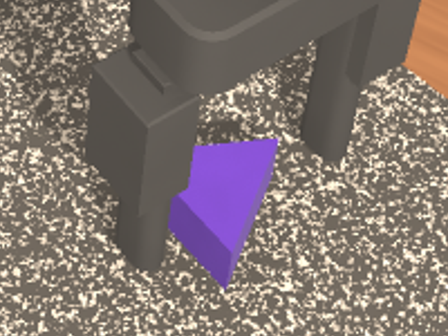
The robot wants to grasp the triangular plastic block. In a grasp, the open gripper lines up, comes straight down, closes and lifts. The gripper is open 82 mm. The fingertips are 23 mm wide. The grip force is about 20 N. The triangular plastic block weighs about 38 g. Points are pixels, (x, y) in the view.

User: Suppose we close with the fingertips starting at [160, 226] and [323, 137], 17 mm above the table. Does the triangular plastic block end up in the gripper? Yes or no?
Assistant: Yes
